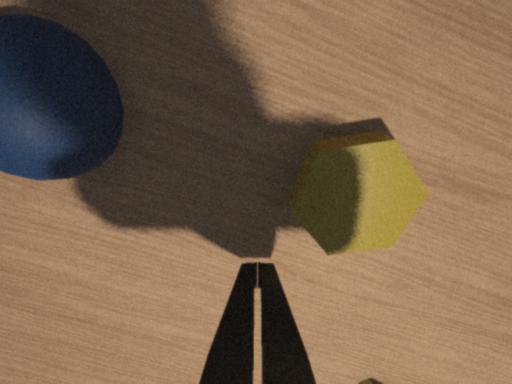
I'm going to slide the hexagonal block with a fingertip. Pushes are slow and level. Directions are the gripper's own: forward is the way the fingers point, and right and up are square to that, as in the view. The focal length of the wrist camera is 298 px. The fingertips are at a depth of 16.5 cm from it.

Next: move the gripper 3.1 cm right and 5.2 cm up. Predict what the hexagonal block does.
It slides, and turns clockwise by about 30° (seen from above).

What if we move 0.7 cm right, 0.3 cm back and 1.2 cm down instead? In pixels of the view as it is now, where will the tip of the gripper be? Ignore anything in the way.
(269, 286)

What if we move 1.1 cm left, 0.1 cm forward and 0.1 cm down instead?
(238, 267)

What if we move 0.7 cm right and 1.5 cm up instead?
(270, 243)
